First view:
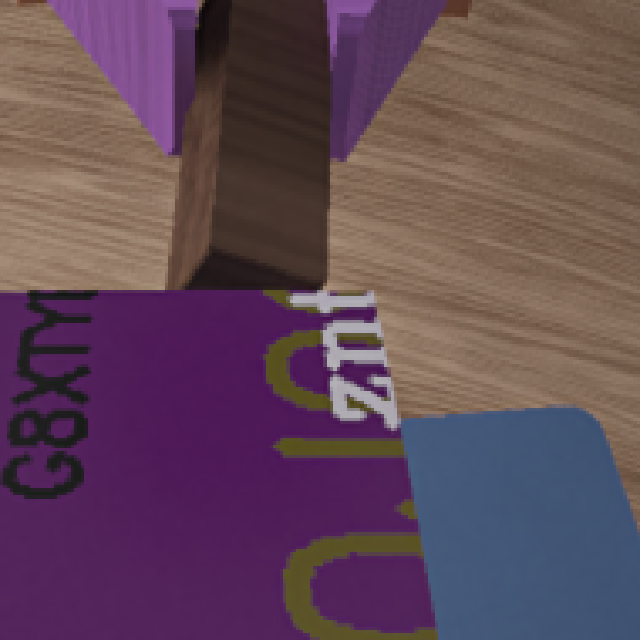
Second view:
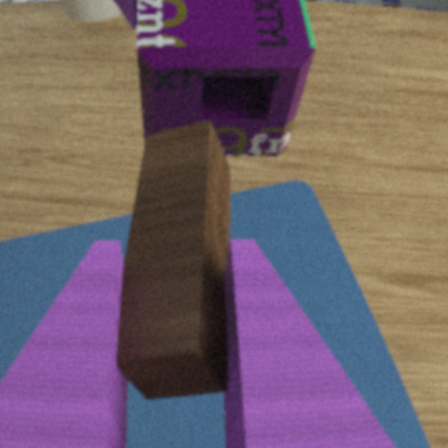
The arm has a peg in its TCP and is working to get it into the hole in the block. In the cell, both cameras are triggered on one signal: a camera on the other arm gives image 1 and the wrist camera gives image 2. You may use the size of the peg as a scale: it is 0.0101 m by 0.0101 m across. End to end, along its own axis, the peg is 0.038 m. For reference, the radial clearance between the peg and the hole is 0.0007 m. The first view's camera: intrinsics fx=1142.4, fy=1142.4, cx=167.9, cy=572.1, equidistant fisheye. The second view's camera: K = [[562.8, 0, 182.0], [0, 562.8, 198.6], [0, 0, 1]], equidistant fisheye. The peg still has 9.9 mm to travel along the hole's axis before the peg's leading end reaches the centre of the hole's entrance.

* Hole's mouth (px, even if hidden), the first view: x=139, y=378
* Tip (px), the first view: x=242, y=299
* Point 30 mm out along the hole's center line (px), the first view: x=145, y=165
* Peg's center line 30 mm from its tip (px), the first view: x=260, y=47
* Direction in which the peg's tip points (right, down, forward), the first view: [-0.09, 0.93, -0.35]
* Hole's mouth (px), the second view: x=237, y=98
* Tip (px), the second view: x=189, y=151
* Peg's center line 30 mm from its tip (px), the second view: x=175, y=315
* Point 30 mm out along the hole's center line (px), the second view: x=253, y=271
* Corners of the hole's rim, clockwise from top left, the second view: x=203, y=76, x=276, y=76, x=267, y=119, x=200, y=119
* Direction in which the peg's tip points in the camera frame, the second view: [0.06, -0.70, 0.71]
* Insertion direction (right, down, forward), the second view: [-0.03, -0.88, 0.47]
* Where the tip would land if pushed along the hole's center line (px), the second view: x=187, y=100
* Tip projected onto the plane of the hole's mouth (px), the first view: x=249, y=382

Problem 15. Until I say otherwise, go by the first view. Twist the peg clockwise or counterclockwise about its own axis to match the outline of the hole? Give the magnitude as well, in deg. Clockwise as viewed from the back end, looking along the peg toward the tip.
Clockwise, 21.5°

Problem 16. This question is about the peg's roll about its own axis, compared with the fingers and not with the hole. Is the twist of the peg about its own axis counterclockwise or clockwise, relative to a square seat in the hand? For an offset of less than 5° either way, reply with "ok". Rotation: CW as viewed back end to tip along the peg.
Counterclockwise

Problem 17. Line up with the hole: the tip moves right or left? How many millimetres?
Left, 8 mm

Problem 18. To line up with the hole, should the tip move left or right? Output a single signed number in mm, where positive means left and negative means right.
+8

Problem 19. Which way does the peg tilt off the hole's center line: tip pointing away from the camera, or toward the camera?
Away

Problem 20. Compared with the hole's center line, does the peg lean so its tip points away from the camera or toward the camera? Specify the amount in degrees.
Away, 17.3°

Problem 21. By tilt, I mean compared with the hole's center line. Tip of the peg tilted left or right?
Left

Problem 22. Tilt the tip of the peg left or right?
Right
